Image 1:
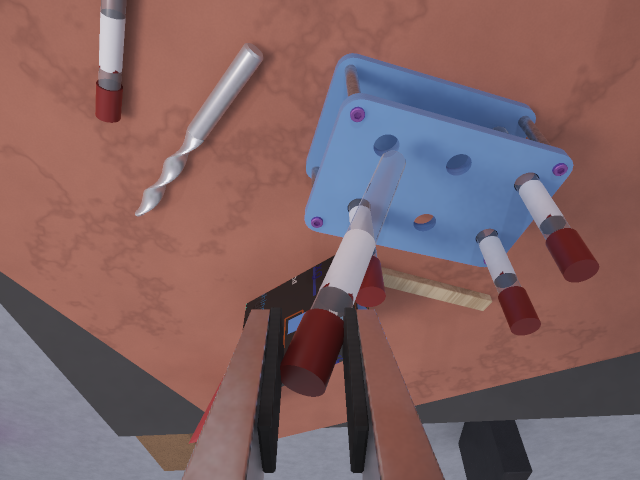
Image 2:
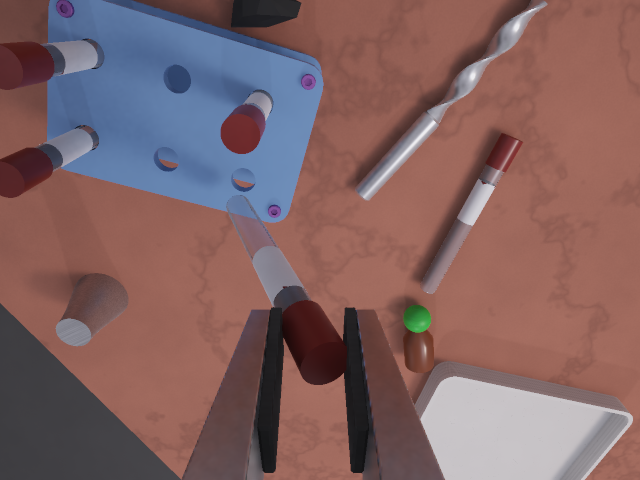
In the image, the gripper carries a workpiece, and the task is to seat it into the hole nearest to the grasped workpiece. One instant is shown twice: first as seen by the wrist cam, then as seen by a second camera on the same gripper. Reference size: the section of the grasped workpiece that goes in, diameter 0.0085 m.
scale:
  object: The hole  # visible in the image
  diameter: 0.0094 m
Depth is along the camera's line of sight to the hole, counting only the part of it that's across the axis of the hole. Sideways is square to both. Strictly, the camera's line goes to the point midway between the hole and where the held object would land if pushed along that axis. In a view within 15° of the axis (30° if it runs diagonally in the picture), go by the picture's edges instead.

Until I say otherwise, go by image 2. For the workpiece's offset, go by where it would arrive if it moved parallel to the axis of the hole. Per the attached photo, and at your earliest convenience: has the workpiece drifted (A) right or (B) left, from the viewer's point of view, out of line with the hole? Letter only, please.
A

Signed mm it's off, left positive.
-1.7 mm

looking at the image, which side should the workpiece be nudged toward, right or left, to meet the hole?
left

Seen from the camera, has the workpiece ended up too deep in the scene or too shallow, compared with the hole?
Too deep

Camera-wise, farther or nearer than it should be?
Farther

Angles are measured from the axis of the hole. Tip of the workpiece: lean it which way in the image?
Right
